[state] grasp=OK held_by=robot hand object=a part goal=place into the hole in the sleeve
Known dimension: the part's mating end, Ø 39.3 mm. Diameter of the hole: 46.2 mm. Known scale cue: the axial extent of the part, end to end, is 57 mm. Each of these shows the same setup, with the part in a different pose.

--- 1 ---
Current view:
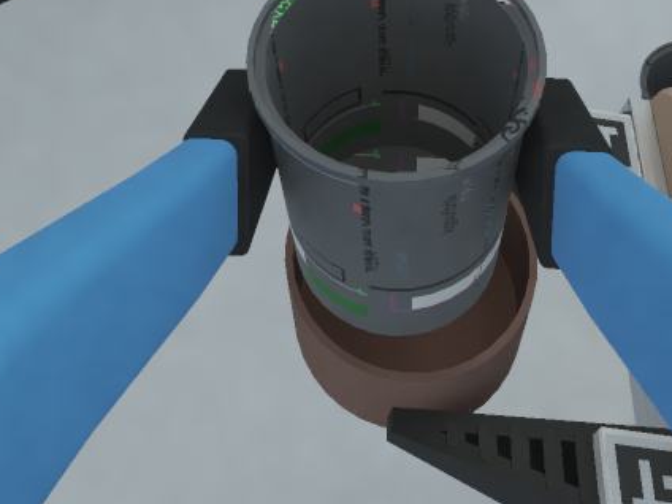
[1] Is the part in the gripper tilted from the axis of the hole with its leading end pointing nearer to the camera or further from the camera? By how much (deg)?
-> 0 degrees
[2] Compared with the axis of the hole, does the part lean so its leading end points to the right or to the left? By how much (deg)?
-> 1 degree right
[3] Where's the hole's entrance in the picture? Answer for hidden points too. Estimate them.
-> (410,248)

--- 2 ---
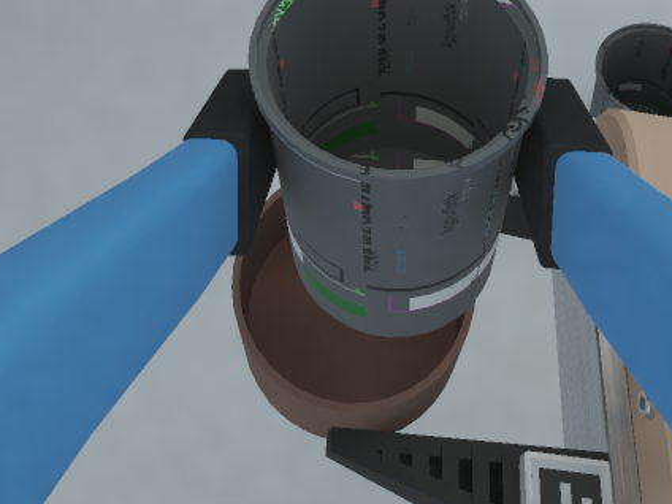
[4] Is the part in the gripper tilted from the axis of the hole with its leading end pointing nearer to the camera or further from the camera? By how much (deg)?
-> 6 degrees nearer
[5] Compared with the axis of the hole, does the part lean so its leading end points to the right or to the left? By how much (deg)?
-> 3 degrees right
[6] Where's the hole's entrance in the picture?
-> (354,276)

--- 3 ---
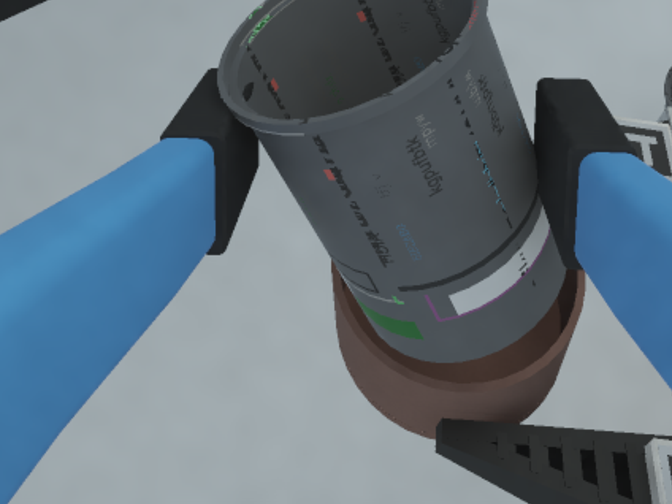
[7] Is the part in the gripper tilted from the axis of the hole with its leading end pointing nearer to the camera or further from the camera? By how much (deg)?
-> 11 degrees nearer
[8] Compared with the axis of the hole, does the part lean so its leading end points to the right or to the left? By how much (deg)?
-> 23 degrees right
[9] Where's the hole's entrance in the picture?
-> (457,257)

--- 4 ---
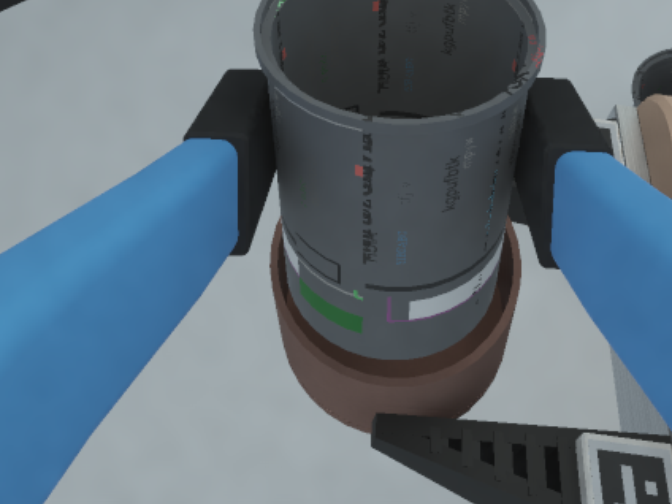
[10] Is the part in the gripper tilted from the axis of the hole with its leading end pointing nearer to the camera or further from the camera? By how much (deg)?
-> 11 degrees nearer
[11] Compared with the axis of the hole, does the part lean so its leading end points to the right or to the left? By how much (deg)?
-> 0 degrees
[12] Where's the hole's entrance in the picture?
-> (394,253)

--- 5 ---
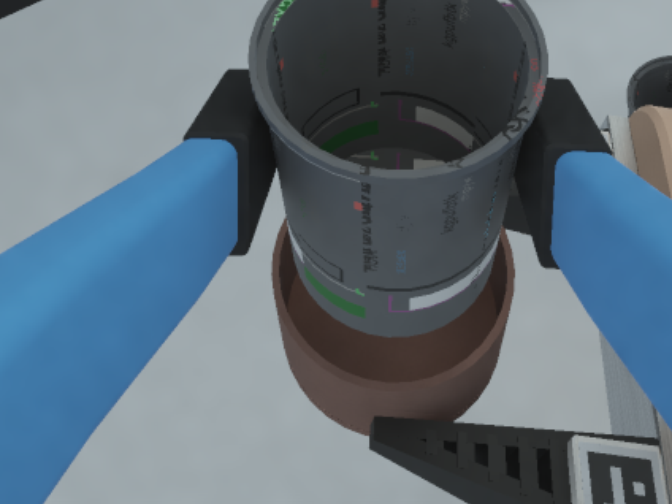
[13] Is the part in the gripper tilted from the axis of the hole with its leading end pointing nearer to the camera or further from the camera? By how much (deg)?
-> 0 degrees
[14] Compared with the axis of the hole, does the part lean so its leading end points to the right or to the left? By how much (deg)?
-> 0 degrees
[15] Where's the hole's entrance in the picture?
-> (392,261)

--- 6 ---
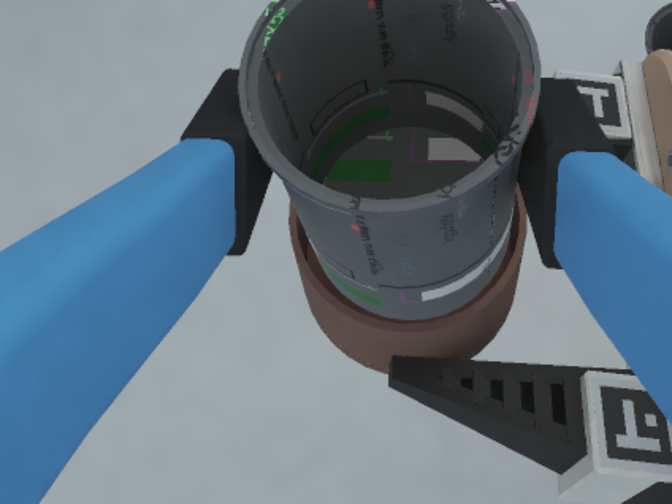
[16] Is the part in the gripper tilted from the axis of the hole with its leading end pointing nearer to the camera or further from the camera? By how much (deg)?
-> 4 degrees further
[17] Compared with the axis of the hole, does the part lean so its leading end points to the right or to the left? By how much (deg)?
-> 3 degrees right
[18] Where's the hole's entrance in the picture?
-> (406,208)

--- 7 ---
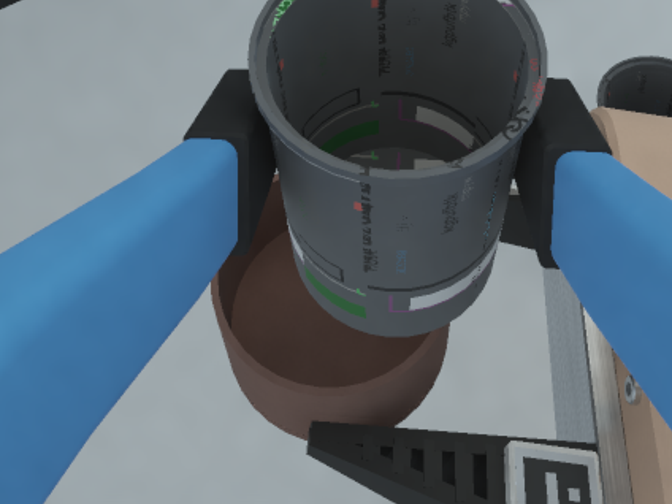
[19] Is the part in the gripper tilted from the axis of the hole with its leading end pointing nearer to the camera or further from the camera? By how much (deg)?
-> 0 degrees
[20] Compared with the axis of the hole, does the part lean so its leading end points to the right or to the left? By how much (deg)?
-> 0 degrees
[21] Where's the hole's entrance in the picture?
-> (332,265)

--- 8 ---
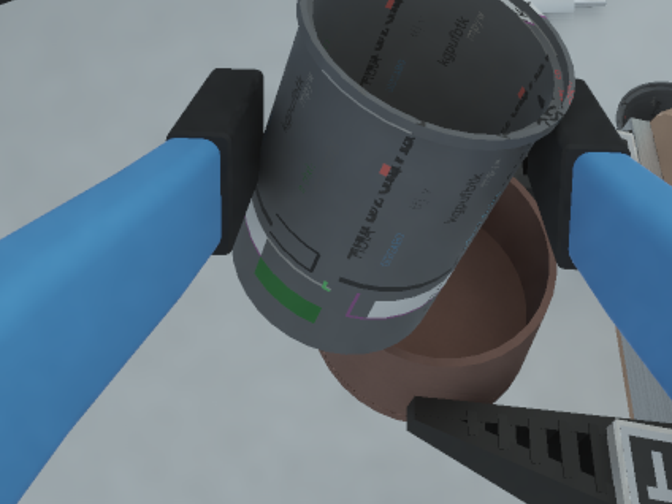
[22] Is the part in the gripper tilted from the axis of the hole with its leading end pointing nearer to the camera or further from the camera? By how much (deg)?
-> 9 degrees nearer
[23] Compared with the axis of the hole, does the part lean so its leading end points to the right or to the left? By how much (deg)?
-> 11 degrees left
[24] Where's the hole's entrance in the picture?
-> (435,242)
